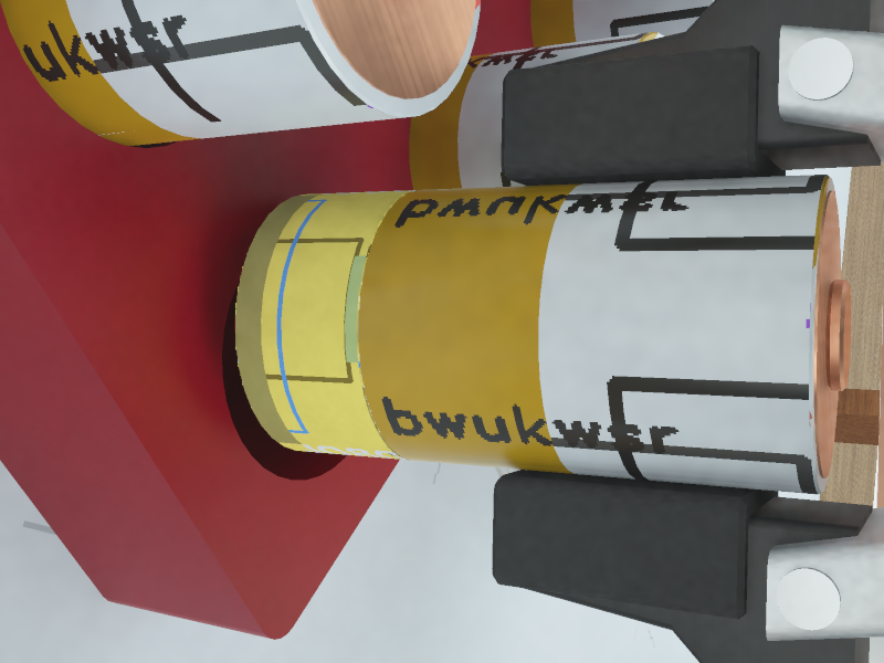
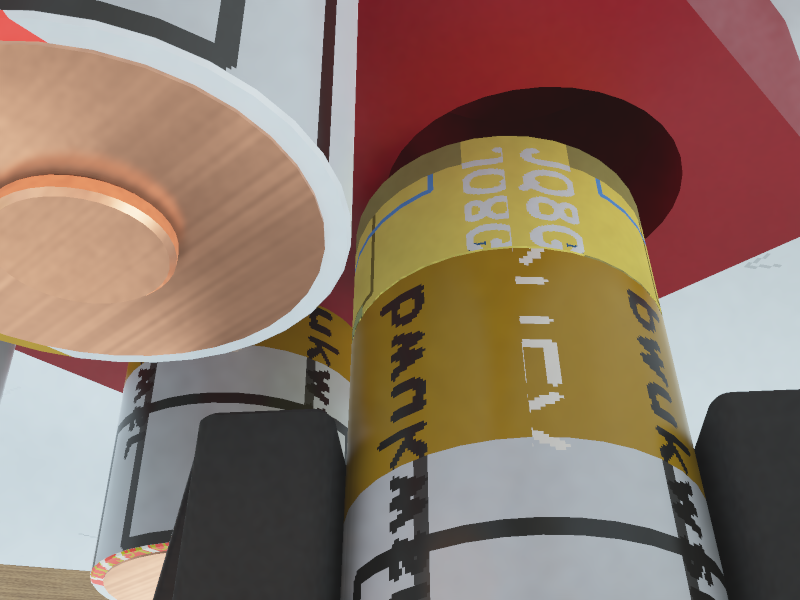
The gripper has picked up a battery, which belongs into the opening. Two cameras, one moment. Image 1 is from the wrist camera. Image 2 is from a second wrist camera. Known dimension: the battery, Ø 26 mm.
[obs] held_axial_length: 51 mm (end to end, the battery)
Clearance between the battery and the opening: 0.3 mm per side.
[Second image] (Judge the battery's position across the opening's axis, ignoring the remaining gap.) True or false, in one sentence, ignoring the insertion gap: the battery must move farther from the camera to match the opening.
False, it must not move farther from the camera.
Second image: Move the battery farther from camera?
No
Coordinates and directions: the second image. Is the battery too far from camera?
Yes
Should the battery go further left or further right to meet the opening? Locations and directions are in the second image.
right
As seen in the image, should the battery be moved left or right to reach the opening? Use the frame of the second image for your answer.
Right
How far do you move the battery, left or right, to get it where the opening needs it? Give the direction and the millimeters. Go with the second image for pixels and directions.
3.6 mm right
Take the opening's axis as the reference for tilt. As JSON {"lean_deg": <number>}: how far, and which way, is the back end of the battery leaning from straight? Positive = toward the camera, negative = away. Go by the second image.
{"lean_deg": 7}
